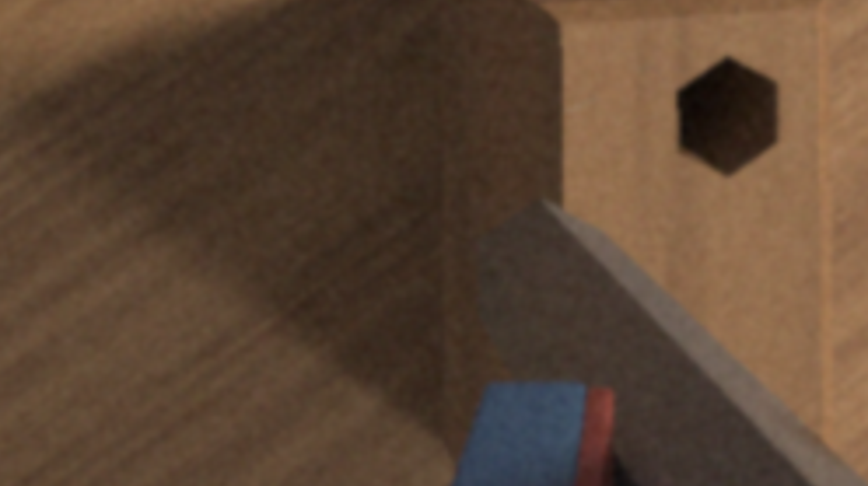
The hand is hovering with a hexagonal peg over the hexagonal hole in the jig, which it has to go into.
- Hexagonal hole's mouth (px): (727, 116)
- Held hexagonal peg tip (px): (540, 271)
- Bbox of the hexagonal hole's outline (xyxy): [676, 58, 778, 175]
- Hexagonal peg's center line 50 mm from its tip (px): (668, 438)
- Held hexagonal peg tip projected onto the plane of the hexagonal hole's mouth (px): (480, 201)

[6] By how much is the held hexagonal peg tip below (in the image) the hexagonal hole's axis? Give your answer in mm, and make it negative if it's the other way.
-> 6

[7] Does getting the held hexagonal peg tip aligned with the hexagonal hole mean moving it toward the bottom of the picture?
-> No

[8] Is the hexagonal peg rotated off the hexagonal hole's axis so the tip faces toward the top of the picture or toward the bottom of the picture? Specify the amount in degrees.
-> Down, 5 degrees

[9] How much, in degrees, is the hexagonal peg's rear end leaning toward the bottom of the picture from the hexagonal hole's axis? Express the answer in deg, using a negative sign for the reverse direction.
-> -5
